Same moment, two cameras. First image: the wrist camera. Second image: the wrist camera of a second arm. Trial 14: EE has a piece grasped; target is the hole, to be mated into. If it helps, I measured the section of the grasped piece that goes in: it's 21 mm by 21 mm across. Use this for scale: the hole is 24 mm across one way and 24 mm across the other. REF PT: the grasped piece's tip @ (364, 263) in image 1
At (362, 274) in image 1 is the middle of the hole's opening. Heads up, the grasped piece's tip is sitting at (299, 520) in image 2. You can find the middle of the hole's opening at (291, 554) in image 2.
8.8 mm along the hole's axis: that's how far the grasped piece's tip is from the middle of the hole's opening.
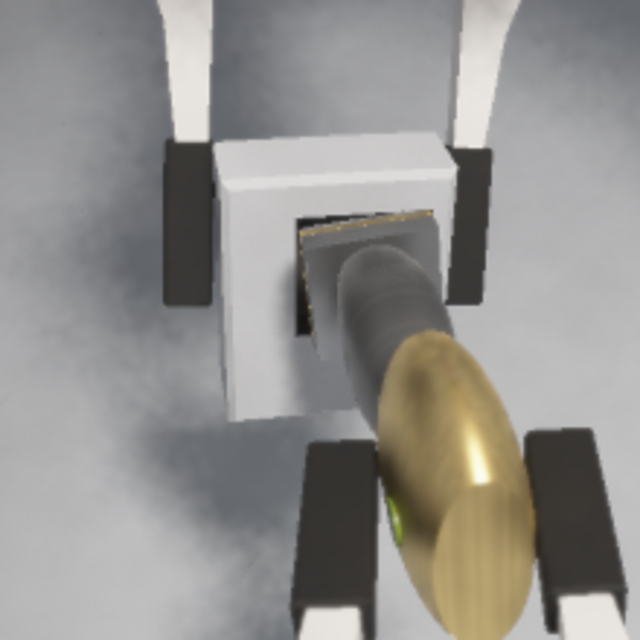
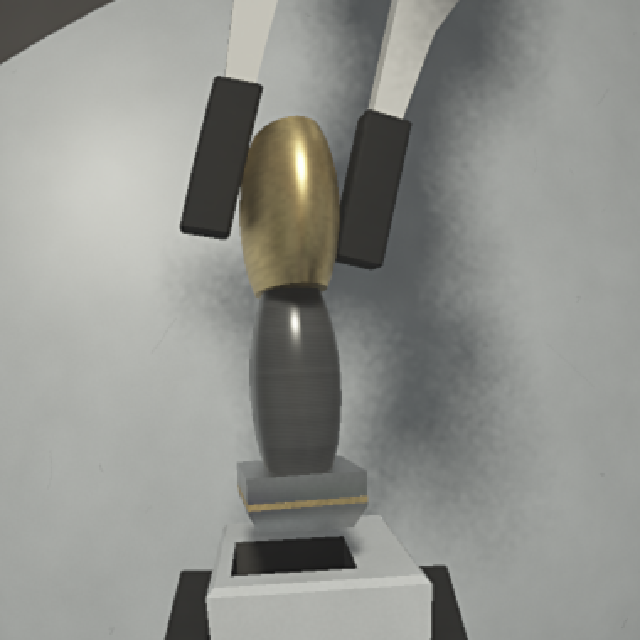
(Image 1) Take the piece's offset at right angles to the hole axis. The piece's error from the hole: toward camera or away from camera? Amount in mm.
Toward camera, 7.5 mm.

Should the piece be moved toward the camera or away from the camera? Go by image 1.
away from the camera

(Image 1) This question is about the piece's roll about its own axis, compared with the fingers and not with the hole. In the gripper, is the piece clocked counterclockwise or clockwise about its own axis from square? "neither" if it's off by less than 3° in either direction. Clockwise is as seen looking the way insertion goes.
neither

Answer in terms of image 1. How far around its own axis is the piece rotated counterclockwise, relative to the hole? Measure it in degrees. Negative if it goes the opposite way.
7

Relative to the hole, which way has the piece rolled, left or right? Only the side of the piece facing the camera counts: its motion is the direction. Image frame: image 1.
Left

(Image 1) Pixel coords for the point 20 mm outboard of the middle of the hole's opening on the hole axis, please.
(386, 336)

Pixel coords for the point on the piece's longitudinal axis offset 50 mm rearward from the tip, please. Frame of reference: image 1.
(438, 453)

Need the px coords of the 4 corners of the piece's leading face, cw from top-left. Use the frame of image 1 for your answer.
(309, 227), (411, 210), (417, 297), (319, 314)

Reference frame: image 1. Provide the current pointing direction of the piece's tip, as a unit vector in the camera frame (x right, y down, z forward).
[-0.25, -0.60, 0.76]

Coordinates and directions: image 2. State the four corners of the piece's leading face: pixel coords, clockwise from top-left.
(250, 514), (333, 507), (354, 526), (260, 535)

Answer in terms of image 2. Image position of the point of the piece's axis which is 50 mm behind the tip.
(288, 253)

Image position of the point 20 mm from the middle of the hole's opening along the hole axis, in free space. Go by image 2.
(286, 456)

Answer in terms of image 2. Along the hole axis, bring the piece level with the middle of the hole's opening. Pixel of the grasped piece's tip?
(301, 564)

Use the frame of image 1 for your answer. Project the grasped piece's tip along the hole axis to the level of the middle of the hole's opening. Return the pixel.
(354, 238)
